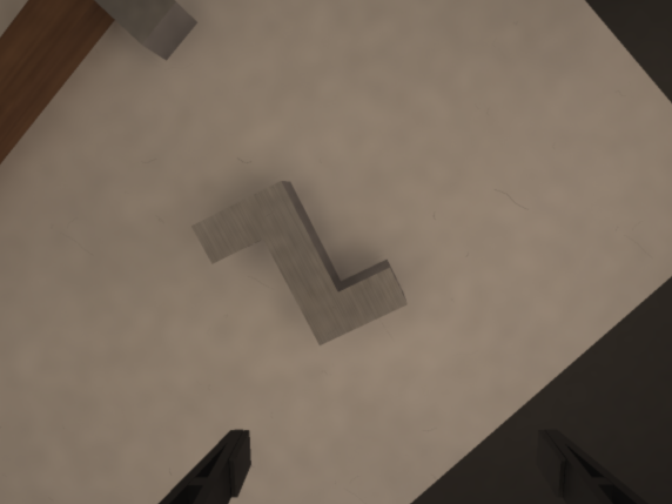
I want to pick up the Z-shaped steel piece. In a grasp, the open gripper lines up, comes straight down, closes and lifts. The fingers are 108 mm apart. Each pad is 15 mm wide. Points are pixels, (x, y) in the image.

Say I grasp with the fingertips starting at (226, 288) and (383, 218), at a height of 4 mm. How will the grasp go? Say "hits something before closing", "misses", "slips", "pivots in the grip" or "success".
success
